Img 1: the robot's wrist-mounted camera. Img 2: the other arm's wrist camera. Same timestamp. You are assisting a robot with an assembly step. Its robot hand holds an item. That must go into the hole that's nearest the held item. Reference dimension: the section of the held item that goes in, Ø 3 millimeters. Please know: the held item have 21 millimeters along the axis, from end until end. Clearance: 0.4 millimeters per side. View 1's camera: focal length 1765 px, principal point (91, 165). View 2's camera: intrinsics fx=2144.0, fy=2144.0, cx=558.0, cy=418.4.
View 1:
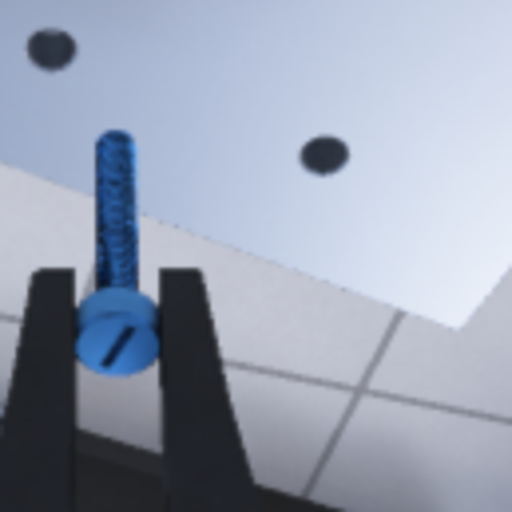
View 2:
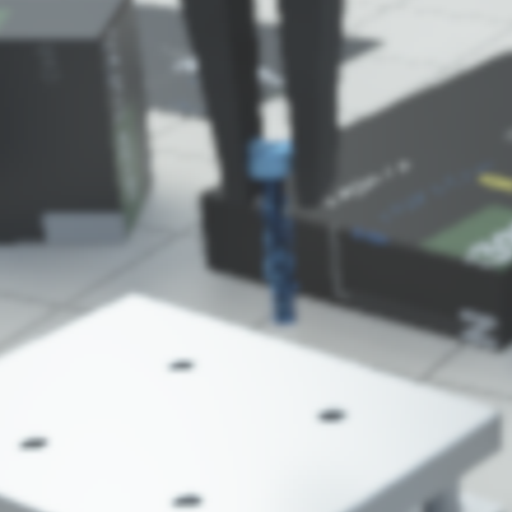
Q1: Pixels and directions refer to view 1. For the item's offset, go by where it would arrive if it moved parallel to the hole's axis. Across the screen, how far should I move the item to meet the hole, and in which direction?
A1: 4.9 mm to the left
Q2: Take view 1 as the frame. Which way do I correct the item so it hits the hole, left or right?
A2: left
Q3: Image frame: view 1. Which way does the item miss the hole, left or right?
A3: right
